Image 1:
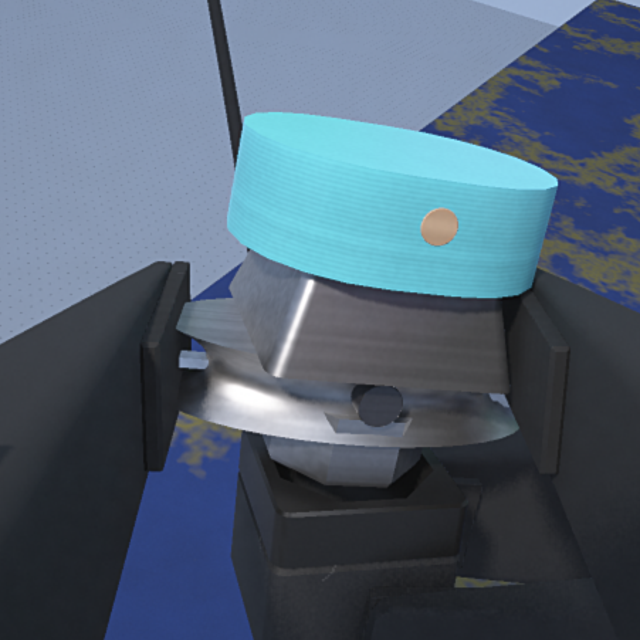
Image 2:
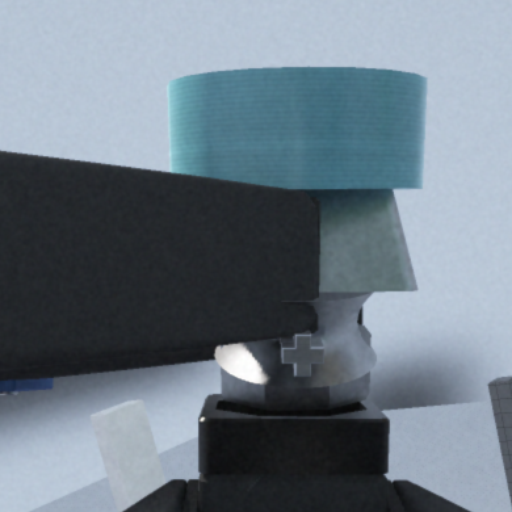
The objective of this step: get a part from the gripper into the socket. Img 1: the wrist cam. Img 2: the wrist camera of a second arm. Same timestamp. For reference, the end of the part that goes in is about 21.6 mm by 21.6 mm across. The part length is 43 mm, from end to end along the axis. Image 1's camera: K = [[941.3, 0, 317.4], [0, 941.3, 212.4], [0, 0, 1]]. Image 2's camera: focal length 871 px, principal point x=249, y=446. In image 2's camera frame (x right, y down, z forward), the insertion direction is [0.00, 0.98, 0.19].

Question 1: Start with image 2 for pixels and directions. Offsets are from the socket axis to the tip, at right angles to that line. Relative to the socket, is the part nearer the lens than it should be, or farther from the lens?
Farther
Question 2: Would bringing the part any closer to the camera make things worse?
No
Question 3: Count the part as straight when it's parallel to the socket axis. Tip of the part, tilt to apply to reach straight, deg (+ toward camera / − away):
5°
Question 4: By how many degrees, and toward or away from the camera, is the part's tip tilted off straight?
5 degrees, away from the camera.
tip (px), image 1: x=336, y=445
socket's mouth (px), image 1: x=349, y=456
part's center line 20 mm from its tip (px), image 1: x=364, y=313
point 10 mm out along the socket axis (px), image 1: x=357, y=391
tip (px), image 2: x=294, y=393
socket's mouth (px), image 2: x=290, y=405
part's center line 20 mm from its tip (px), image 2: x=294, y=258
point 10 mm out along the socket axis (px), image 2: x=290, y=337
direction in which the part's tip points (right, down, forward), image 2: [0.01, 0.96, 0.28]
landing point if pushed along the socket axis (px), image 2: x=294, y=403
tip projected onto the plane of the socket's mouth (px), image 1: x=334, y=454
